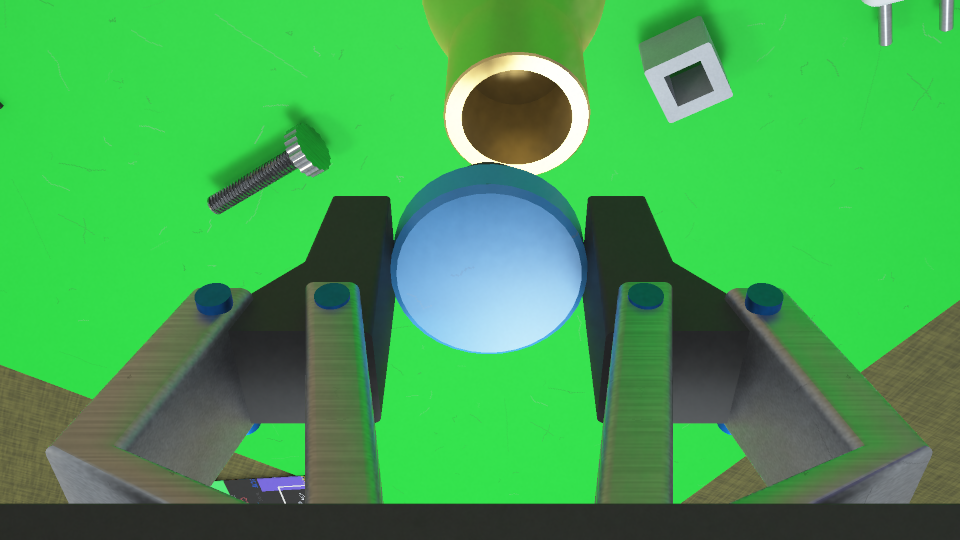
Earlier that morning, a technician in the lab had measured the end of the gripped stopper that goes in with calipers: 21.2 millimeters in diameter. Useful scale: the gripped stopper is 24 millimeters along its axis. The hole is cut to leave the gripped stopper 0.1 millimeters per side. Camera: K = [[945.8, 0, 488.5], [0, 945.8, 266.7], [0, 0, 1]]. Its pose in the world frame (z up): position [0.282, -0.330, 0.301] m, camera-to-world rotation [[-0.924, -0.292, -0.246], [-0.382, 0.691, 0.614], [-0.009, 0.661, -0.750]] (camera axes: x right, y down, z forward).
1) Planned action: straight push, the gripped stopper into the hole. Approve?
No. Swing the gripped stopper's back end 11° farther from the camera, pivoting on its leading end. Shift the gripped stopper 5.2 mm right. Then guide it straight in.
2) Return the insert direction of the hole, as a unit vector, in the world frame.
[0.00, 0.00, -1.00]
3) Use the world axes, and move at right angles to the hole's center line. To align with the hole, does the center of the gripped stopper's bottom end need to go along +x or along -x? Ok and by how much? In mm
4.9 mm -x
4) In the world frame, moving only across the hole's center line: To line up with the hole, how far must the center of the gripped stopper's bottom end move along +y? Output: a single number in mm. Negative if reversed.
-1.7
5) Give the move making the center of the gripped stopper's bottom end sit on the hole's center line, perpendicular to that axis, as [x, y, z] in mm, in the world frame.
[-4.9, -1.7, 0.0]
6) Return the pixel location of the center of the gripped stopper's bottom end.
(488, 206)
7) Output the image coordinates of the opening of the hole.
(516, 119)
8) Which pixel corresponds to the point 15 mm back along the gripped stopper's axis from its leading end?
(488, 248)
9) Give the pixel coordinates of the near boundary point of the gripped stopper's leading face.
(487, 161)
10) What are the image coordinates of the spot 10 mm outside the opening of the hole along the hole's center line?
(517, 148)
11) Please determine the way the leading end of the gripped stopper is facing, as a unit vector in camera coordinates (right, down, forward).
[0.00, -0.50, 0.86]
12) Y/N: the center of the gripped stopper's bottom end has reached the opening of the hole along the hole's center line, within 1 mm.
no
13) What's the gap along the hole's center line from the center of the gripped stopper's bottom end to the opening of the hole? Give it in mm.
27.9 mm
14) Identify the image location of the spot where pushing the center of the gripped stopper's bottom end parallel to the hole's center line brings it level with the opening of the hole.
(489, 117)
